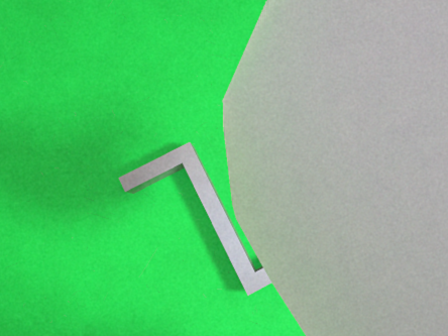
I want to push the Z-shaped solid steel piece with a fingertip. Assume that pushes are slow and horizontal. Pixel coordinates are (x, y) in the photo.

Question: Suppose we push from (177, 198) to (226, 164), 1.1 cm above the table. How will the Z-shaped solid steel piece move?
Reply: It slides, and turns clockwise by about 25° (seen from above).

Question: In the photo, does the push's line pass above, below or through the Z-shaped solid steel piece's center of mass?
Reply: Above it

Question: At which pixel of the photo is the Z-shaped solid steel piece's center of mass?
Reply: (219, 216)

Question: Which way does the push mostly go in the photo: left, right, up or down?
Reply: right
